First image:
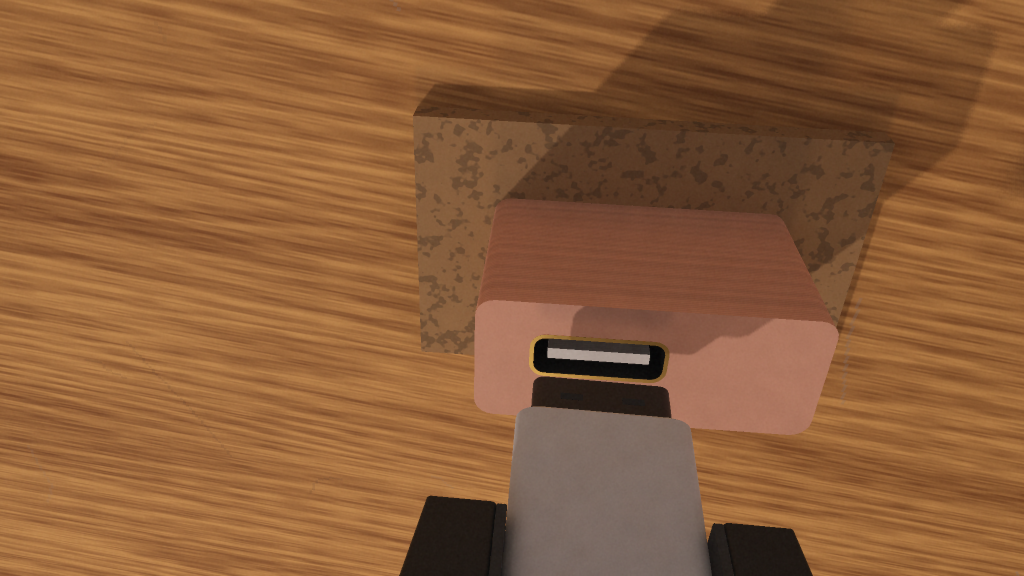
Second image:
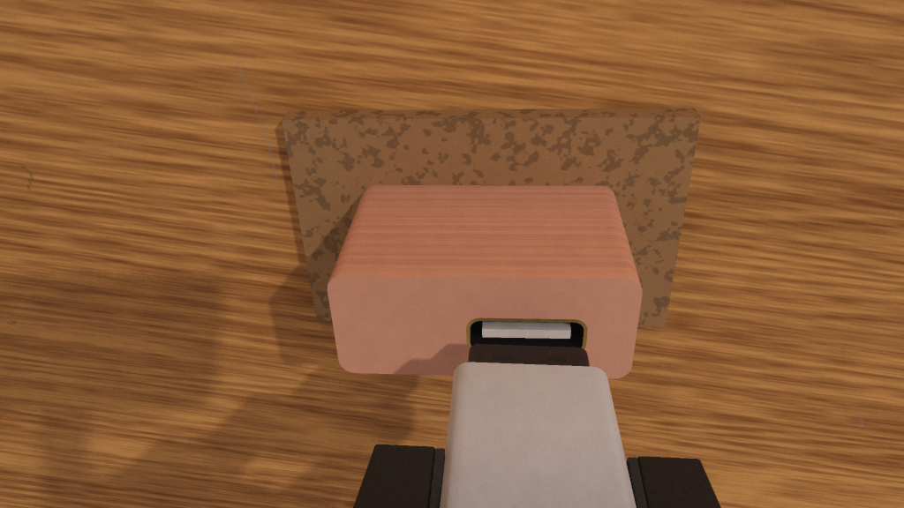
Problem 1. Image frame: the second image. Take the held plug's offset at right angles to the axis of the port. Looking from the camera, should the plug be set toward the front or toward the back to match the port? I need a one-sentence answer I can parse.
It should be set toward the back.

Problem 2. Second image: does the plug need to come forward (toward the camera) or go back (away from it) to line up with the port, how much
back, 1 mm

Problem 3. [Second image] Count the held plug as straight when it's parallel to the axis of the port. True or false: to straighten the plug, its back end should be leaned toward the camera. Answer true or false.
false
